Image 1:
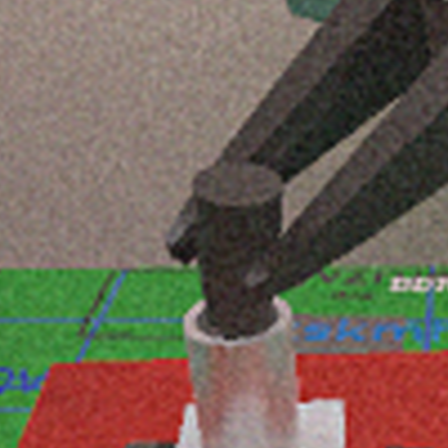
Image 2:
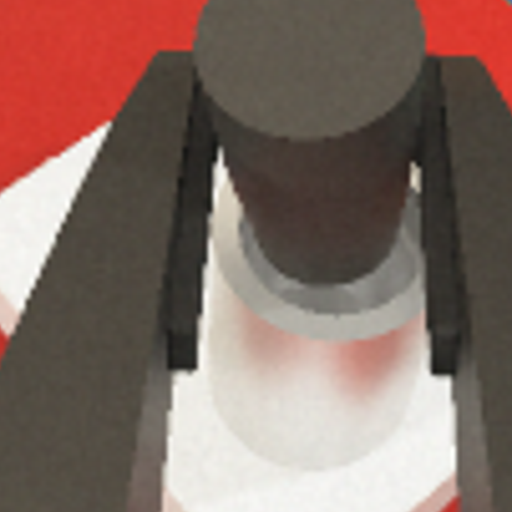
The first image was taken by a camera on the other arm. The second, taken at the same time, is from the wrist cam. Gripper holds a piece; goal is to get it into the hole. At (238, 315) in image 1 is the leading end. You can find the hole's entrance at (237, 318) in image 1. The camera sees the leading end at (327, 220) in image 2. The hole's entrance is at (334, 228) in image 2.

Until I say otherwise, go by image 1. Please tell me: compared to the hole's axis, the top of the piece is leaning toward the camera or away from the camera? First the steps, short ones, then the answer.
If it were straight, the piece would be seen about 61° from end-on
It's seen about 57° from end-on
Its top leans 61 - 57 = 4° toward the camera, so its leading end points away from the camera
=> toward
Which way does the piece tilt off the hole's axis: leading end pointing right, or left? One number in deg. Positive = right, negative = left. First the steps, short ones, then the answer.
Leading end at (238, 315)
20 mm back along its center line: (237, 215)
If it were straight, that would be at (226, 212)
The difference has a component of 10.6 px right
At about 5.89 px/mm, that's 10.6 / 5.89 = 1.8 mm
Its top leans asin(1.8 / 20) = 5° that way, so its leading end points left
=> -5
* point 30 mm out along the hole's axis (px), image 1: (219, 159)
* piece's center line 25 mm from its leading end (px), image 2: (310, 47)
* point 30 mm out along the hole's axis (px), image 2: (369, 7)
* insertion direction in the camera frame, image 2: [-0.09, 0.55, 0.83]
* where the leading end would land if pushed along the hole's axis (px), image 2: (326, 225)
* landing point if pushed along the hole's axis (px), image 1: (238, 319)
